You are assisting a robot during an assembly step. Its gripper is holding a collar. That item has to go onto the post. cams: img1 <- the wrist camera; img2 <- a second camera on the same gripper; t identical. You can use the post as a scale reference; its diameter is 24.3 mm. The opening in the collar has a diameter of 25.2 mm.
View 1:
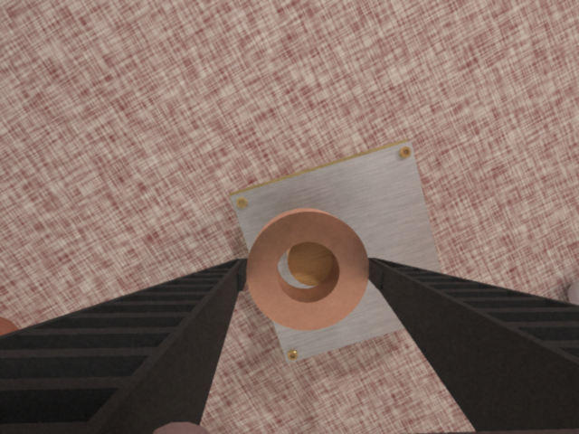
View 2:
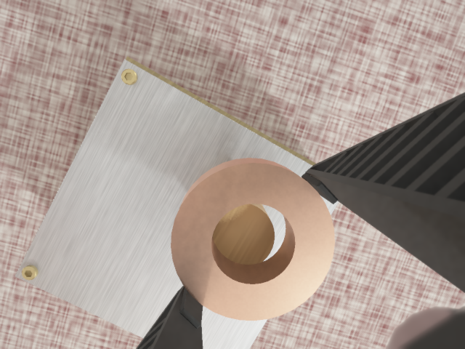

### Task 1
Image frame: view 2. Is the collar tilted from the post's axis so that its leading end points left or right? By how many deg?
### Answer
left, 0.2°

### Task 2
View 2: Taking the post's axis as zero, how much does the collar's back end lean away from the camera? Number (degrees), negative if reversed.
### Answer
0.6

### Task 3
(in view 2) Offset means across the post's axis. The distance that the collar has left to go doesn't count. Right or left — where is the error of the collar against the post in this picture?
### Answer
Right

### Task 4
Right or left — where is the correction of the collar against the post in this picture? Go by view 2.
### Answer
Left

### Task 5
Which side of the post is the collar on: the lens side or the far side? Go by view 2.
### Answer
the lens side
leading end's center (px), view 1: (304, 262)
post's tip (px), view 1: (314, 260)
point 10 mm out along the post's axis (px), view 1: (317, 268)
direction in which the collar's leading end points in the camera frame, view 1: [-0.03, -0.13, 0.99]
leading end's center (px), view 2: (249, 229)
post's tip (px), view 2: (239, 237)
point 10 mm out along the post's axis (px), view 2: (241, 247)
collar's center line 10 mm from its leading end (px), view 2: (252, 239)
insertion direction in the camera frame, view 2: [-0.03, -0.14, 0.99]
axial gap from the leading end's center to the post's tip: 1.3 mm
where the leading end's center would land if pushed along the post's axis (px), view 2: (248, 228)
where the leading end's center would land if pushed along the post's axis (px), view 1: (304, 261)
